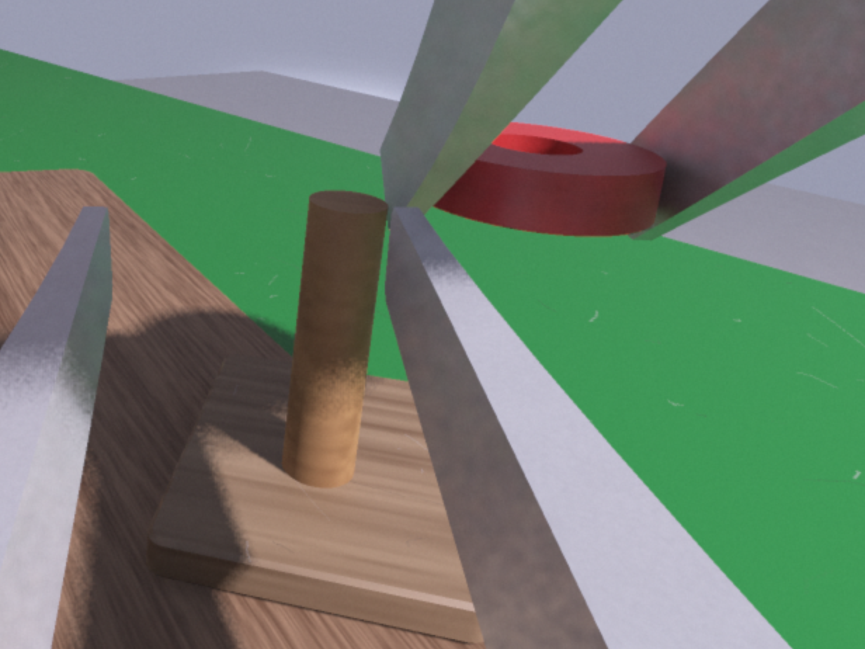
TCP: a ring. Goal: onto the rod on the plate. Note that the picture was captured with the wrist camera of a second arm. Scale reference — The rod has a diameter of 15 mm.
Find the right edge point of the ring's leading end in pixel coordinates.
[652, 215]
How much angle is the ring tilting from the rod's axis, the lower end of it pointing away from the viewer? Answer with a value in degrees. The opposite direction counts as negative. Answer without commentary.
0
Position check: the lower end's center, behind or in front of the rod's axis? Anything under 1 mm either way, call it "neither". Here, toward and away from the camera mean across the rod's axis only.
behind
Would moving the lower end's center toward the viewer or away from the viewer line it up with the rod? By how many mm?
toward, 15.0 mm
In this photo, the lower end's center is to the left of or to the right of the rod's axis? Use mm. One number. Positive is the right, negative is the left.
32.7
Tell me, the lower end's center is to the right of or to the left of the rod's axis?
right
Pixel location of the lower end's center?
[524, 198]
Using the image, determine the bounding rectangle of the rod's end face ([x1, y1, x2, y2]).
[309, 190, 388, 213]
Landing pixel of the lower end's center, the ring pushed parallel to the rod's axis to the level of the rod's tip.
[523, 205]
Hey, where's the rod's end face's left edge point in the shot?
[309, 195]
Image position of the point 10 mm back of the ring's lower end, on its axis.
[533, 149]
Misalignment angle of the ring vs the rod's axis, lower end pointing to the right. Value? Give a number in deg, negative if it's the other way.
0
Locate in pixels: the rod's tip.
[348, 201]
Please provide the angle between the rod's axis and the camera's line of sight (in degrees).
74°
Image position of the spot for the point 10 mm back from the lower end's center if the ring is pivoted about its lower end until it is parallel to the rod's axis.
[533, 149]
